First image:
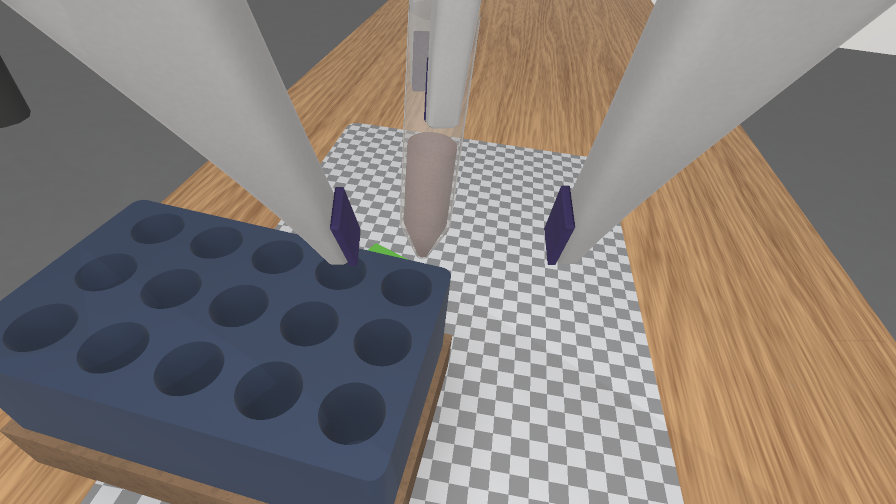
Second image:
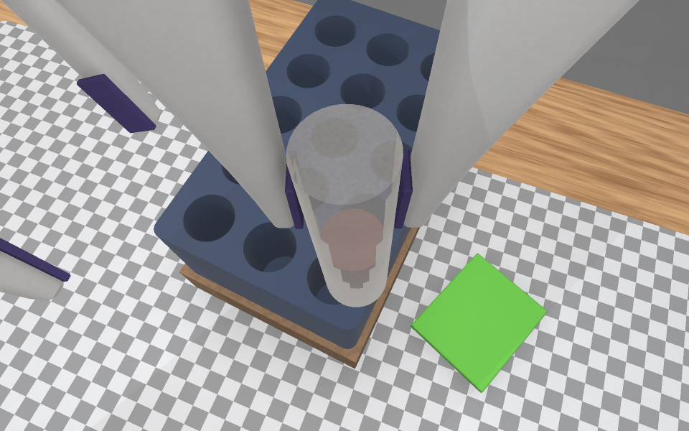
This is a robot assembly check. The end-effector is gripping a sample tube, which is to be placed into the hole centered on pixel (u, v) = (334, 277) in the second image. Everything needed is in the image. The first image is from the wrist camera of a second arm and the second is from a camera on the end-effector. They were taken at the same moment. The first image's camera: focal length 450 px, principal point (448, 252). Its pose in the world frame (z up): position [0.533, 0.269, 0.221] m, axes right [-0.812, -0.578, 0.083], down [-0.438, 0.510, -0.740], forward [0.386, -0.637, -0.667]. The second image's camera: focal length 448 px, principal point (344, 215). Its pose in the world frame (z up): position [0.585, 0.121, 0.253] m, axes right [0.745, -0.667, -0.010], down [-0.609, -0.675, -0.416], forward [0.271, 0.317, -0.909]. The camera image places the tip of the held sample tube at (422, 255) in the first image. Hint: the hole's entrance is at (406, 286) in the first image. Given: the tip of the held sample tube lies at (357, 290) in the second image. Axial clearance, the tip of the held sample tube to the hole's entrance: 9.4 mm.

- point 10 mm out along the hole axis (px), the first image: (407, 270)
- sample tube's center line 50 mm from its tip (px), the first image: (431, 155)
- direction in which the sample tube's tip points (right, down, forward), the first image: [-0.11, 0.71, 0.69]
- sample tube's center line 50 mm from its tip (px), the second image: (353, 244)
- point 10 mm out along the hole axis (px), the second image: (333, 269)
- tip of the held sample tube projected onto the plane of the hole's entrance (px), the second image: (357, 296)
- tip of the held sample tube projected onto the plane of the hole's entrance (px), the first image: (421, 270)
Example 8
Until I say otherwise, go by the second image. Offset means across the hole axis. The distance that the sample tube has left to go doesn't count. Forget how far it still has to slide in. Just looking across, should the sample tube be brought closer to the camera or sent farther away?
farther away
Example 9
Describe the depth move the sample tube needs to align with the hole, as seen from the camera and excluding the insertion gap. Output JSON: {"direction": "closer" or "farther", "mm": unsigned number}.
{"direction": "farther", "mm": 8}
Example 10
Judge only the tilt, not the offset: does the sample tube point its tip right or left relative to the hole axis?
right
